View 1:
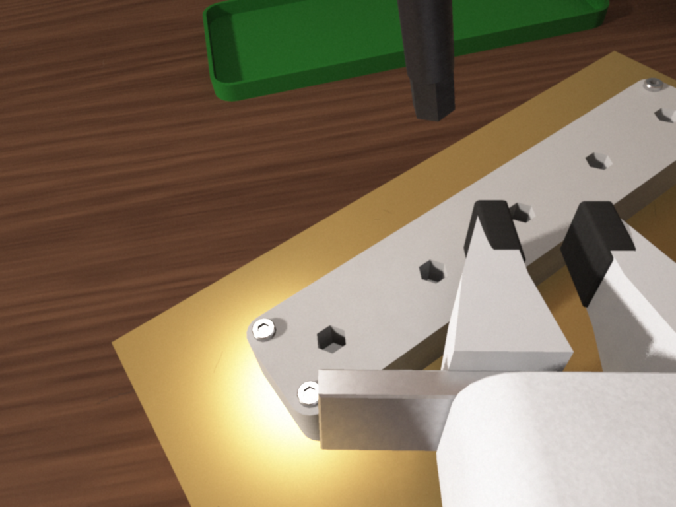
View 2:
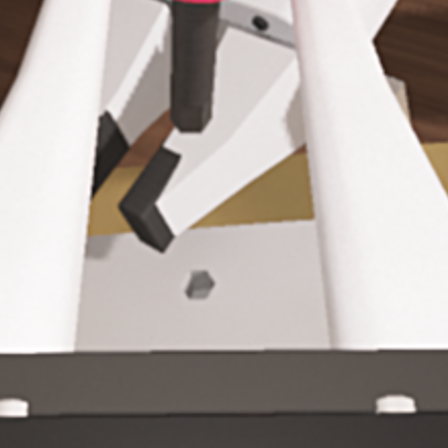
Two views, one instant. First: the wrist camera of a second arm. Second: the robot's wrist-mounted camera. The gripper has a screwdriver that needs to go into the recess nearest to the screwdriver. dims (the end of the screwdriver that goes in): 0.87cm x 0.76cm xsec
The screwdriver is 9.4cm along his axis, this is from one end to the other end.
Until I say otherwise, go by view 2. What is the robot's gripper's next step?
Swing the screwdriver's top 9° left, pivoting on its lower end. Move the screwdriver 7 mm left and 1 mm toward the camera. Then push it straight in.

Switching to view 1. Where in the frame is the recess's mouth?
(433, 271)

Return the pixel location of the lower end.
(433, 108)

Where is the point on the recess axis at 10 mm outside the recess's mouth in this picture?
(435, 250)

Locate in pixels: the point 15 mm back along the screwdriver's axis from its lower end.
(428, 44)

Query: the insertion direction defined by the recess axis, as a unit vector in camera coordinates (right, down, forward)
[0.08, 0.61, 0.79]

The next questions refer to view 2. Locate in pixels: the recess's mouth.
(198, 284)

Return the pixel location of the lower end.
(190, 120)

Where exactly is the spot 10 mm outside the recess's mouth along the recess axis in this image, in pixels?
(192, 265)

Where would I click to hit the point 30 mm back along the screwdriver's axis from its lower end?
(195, 17)

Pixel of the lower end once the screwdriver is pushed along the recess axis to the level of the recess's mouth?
(224, 274)

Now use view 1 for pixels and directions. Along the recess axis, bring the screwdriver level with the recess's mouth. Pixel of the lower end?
(420, 287)
